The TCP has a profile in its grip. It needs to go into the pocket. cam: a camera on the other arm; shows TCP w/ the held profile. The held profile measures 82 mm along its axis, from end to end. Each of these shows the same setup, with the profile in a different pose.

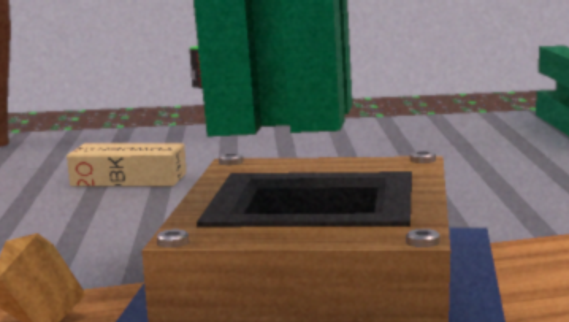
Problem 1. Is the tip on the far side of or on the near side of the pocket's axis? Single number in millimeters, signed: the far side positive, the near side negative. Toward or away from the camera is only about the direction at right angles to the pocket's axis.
+2.8
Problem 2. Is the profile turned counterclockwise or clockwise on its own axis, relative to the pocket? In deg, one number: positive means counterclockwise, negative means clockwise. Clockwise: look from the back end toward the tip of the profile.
-2
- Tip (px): [282, 120]
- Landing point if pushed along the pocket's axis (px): [285, 192]

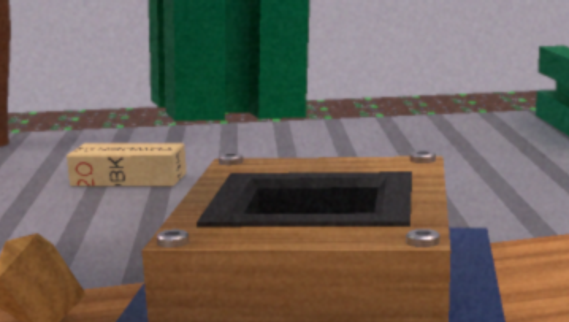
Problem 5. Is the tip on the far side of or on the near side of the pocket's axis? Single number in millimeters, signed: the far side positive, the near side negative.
+4.2
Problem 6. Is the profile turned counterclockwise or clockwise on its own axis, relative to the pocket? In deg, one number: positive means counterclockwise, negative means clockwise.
+23
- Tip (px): [225, 108]
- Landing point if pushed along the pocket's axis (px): [230, 193]

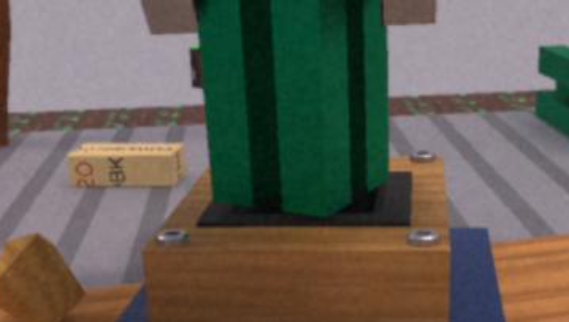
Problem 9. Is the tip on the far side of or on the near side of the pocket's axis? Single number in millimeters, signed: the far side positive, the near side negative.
-5.2
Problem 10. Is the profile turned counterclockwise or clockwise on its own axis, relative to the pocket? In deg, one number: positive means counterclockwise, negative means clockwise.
-25
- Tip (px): [302, 190]
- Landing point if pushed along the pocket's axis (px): [302, 200]

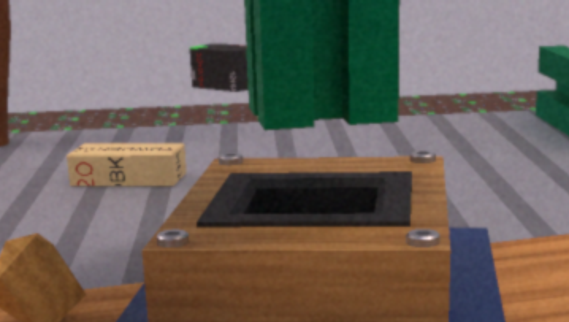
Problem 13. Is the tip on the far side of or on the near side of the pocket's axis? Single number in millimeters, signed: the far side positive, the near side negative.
+1.9
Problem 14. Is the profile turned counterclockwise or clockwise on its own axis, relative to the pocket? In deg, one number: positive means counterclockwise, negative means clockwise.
+15
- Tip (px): [320, 114]
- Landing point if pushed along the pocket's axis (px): [322, 192]

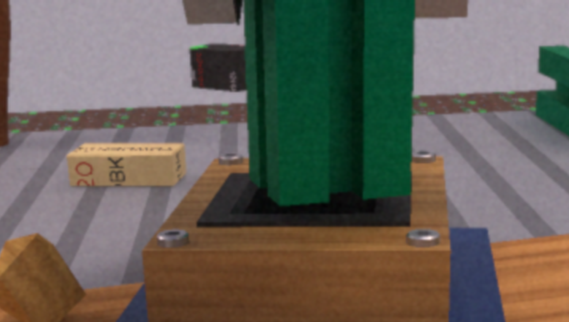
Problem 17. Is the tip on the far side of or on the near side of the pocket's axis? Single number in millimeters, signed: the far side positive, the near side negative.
-6.1
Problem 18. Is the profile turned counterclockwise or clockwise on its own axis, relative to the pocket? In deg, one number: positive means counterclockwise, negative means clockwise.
+21
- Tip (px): [326, 186]
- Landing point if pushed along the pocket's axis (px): [327, 200]

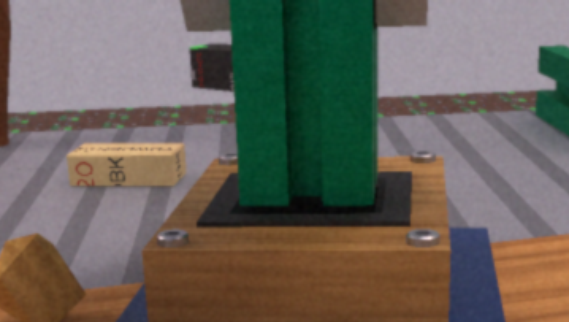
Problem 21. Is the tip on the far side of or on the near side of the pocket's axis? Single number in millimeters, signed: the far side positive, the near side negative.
0.0
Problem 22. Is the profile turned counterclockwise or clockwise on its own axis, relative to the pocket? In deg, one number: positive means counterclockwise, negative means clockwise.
0
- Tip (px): [311, 189]
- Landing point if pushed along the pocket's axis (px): [311, 194]
